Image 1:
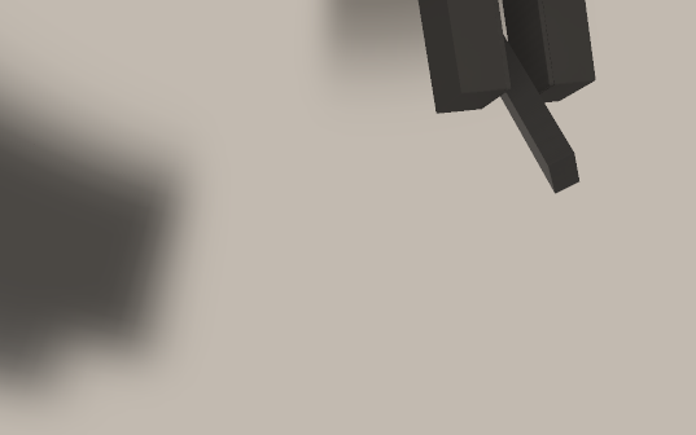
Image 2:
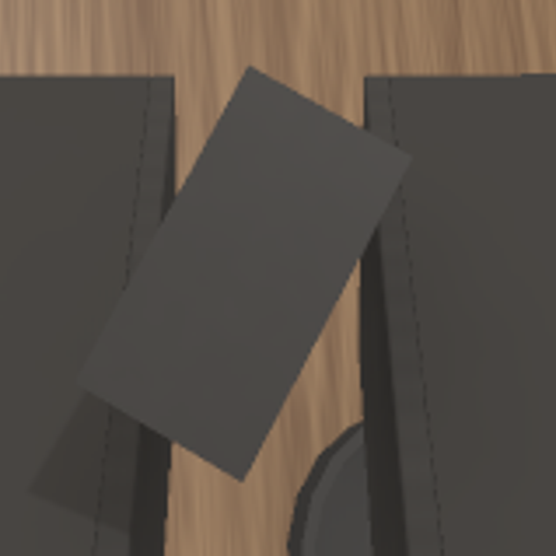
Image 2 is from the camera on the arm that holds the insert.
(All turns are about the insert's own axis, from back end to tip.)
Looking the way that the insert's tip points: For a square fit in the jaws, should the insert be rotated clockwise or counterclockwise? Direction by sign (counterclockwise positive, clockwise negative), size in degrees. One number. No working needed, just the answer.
+29

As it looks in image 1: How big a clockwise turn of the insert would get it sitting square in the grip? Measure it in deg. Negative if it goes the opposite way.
+29

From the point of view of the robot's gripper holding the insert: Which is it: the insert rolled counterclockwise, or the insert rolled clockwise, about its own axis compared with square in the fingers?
clockwise

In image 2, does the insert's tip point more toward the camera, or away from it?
away

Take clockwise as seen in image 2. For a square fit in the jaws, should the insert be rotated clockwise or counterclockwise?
counterclockwise
